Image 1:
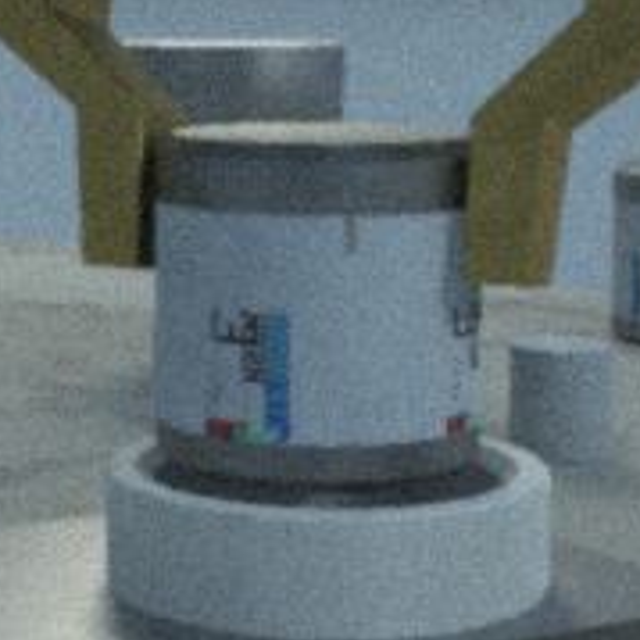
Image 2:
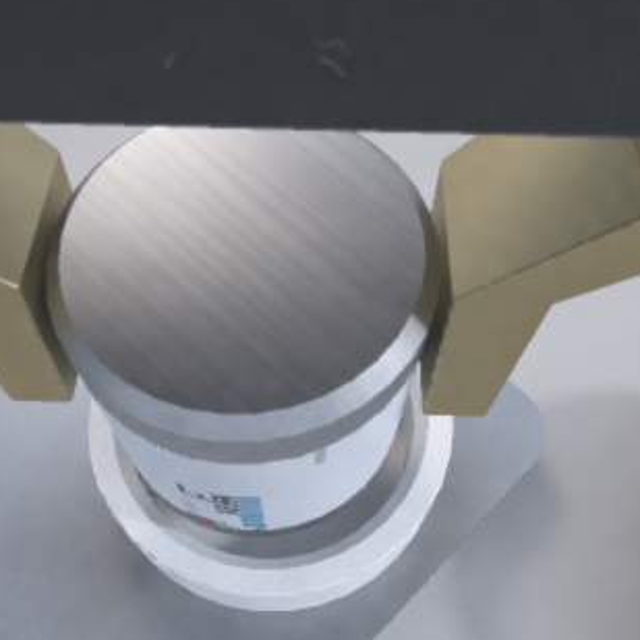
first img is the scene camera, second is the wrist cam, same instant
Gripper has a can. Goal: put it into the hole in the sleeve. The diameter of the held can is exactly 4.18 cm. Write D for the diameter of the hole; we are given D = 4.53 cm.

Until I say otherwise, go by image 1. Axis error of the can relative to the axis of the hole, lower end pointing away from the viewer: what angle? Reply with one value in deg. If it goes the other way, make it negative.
+0.1

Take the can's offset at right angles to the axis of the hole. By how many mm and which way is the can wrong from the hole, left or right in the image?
1.3 mm left

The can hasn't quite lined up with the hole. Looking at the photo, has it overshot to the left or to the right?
It has overshot to the left.

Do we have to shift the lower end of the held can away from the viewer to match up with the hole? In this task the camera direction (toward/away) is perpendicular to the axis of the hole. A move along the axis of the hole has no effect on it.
no

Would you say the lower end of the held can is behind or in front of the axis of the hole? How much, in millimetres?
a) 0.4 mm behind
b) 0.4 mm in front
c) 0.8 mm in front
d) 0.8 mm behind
d
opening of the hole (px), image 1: x=326, y=462
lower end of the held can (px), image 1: x=316, y=459
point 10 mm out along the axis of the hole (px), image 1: x=326, y=386
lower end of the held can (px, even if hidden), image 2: x=261, y=408
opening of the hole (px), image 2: x=270, y=411
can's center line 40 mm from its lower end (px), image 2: x=243, y=259
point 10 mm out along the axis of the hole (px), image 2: x=267, y=384
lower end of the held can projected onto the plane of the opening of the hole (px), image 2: x=261, y=409
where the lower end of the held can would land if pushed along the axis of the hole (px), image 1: x=316, y=461

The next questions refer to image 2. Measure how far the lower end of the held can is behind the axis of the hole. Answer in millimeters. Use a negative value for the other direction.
+0.6

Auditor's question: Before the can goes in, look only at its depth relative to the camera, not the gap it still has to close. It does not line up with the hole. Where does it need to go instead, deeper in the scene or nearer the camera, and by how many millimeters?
Nearer the camera, 0.6 mm
